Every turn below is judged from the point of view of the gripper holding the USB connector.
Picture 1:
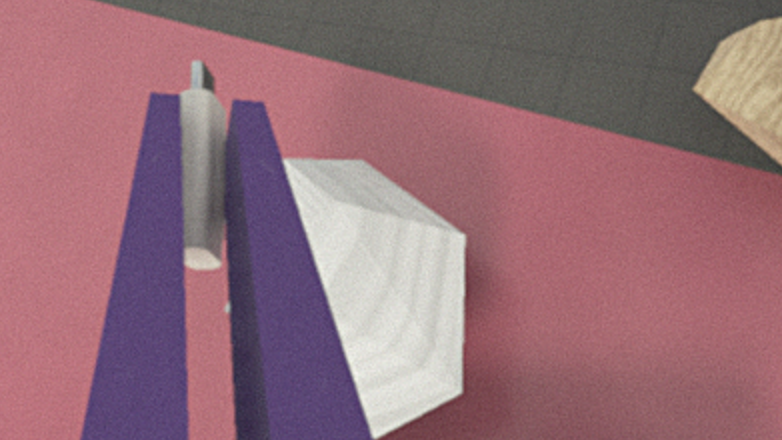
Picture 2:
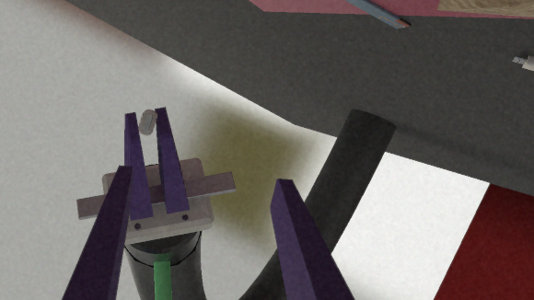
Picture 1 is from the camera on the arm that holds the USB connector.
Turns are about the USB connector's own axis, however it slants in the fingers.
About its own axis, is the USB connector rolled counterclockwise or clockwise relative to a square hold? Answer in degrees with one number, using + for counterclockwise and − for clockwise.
26.4
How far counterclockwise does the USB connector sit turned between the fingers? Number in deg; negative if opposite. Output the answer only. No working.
26.4
